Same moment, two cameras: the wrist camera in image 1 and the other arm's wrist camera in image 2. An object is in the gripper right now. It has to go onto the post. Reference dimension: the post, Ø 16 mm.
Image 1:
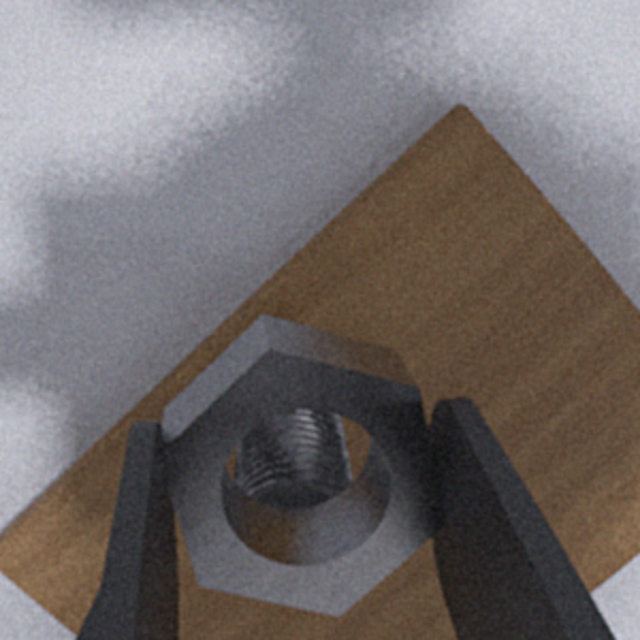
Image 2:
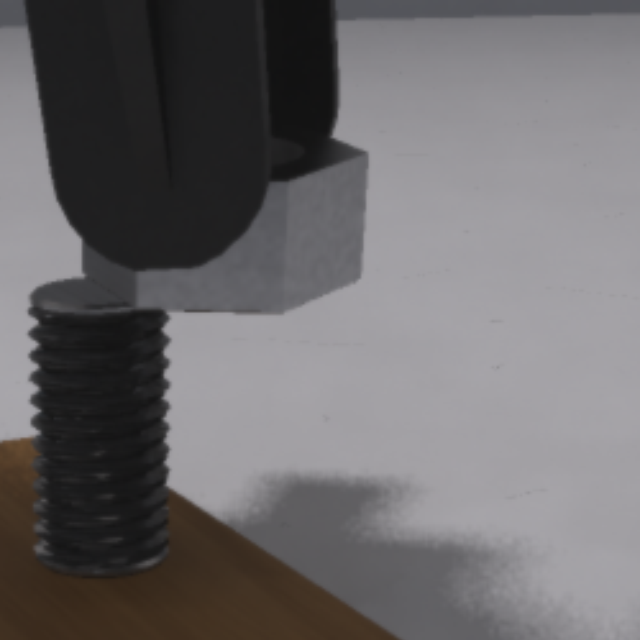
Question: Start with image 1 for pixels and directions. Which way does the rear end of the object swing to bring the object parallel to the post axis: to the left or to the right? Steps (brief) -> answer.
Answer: Leading end at [295, 440]
10 mm back along its center line: [303, 476]
If it were straight, that would be at [297, 480]
The difference has a component of 6.0 px to the right
At about 9.98 px/mm, that's 6.0 / 9.98 = 0.6 mm
Its rear end leans asin(0.6 / 10) = 3° that way, so its leading end points to the left
So: Left
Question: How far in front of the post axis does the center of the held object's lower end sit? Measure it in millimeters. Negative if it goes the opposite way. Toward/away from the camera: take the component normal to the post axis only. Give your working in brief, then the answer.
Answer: Image 1: leading end at [295, 440], post at [294, 542]
Image 2: leading end at [219, 278], post at [98, 290]
Let g be the gap along the axis, d the offset away from image 1's camera, and s the offset to the right in image 1
s ≈ 0.5 mm
In image 1 it looks -11.1 mm out along the axis: 0.5 g + 0.87 d = -11.1
In image 2 it looks 0.8 mm out along the axis: 0.98 g + 0.07 d - 0.2 s = 0.8
Solving: g = 1.9 mm, d = -13.9 mm
So: 13.9
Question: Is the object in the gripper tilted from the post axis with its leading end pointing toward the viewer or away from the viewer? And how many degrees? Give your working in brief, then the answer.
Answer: If it were straight, the object would be seen about 24° from end-on
It's seen about 22° from end-on
Its rear end leans 24 - 22 = 2° toward the viewer, so its leading end points away from the viewer
So: Away, 2°
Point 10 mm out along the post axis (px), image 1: [296, 587]
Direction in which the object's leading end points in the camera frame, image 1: [-0.04, -0.28, 0.96]
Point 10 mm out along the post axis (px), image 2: [97, 199]
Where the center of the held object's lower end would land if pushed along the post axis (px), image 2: [219, 296]
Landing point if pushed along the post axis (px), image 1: [295, 433]
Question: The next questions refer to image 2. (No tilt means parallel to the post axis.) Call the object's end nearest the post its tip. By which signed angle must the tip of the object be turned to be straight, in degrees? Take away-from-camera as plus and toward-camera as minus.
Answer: -4°
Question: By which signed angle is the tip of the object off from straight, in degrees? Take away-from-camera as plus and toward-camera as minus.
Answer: +4°
